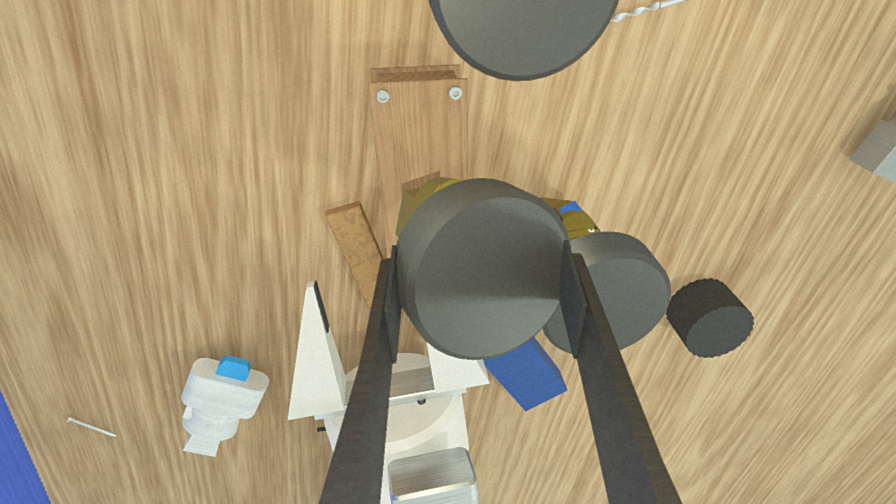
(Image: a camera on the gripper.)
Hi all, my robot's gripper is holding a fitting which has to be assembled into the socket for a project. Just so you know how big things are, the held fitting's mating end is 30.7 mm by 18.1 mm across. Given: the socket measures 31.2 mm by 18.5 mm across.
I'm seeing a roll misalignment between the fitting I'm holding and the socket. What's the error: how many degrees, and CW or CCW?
17° CW
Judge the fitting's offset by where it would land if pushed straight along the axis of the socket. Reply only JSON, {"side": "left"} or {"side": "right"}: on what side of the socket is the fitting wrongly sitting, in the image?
{"side": "left"}
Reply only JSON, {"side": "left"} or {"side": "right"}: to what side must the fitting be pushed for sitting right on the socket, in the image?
{"side": "right"}
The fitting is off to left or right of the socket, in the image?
Left
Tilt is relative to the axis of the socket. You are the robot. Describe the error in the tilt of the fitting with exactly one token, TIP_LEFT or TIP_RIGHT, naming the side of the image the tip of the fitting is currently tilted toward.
TIP_LEFT
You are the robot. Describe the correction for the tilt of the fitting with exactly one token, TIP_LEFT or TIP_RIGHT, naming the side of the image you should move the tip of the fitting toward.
TIP_RIGHT
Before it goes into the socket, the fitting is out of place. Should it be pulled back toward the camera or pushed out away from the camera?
Pushed out
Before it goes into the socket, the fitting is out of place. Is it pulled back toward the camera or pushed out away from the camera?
Pulled back
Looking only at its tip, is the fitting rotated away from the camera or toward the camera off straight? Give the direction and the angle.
Away from the camera, 12°
